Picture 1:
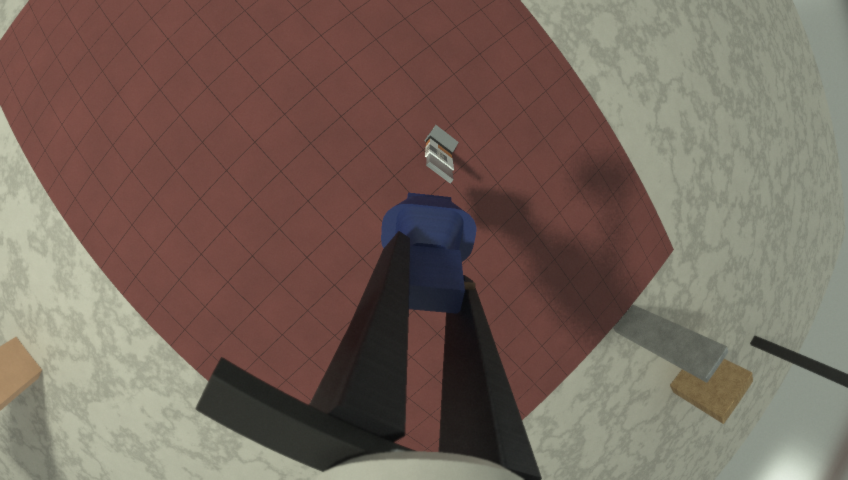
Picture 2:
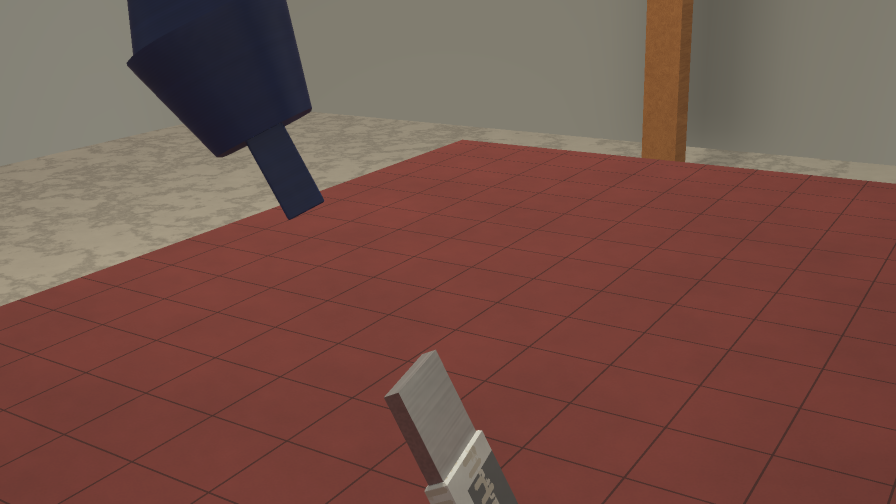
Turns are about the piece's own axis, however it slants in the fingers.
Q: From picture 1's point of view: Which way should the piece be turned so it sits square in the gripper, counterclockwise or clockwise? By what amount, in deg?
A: clockwise, 31°

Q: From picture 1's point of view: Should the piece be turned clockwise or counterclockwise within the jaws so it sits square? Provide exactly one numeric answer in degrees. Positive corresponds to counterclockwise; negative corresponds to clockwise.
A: -31

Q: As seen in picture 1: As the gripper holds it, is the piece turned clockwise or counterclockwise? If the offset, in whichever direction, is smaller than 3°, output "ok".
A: counterclockwise

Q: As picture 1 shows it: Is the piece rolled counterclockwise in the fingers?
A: yes
